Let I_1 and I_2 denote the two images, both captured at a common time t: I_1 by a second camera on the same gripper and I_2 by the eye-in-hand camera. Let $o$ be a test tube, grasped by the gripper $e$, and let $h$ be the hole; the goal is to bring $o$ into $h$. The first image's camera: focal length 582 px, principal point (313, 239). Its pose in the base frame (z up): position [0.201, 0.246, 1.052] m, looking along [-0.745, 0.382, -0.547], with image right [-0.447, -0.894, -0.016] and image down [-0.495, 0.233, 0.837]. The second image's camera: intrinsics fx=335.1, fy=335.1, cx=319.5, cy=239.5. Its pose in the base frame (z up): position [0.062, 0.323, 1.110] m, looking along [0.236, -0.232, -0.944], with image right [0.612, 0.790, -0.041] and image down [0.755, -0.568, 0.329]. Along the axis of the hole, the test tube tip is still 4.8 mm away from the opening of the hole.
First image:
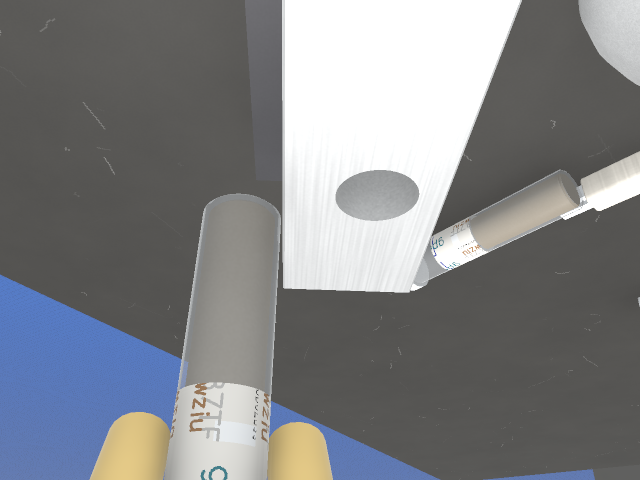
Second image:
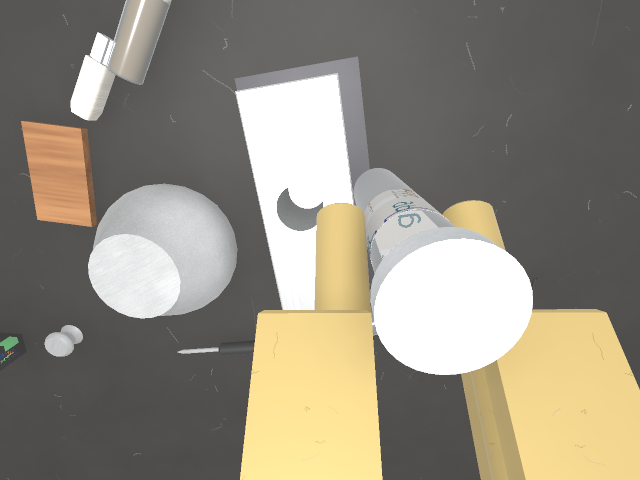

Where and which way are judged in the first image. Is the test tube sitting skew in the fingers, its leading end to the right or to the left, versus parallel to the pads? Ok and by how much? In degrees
0 deg
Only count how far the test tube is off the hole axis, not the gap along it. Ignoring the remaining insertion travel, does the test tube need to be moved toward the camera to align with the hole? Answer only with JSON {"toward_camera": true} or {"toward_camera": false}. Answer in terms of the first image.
{"toward_camera": true}
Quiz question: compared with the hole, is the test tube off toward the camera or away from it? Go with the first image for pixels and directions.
Away from it
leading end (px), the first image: (242, 214)
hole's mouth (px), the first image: (377, 196)
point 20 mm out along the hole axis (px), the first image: (380, 260)
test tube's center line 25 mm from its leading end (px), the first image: (234, 298)
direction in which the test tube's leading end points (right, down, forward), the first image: [0.02, -0.84, 0.55]
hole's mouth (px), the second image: (299, 208)
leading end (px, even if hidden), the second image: (376, 191)
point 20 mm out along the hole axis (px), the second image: (295, 219)
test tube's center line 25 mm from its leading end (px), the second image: (384, 204)
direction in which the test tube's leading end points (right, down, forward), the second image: [0.04, -0.33, 0.94]
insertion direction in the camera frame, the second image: [0.04, -0.33, 0.94]
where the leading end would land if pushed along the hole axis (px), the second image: (375, 189)
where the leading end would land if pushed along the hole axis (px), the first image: (244, 200)
